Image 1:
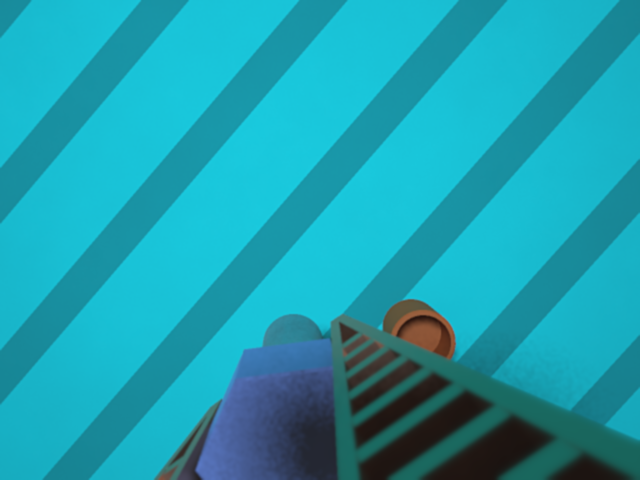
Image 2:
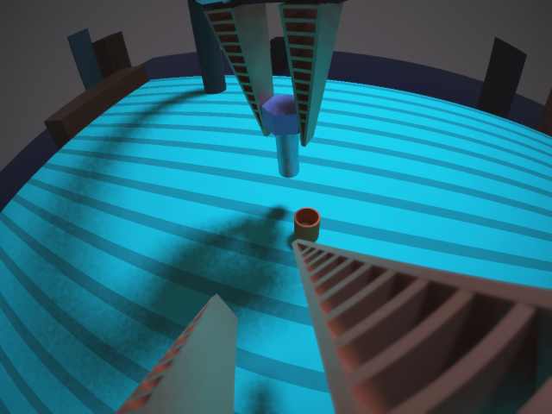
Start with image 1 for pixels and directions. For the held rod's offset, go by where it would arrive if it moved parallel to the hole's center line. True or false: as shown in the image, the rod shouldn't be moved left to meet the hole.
True
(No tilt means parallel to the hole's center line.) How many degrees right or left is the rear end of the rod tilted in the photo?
4° right.
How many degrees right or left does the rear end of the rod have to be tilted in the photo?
4° left.
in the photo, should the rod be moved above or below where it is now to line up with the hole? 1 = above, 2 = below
2
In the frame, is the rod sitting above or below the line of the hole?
Above
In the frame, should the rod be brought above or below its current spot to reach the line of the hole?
Below
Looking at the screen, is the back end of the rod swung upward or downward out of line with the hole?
downward
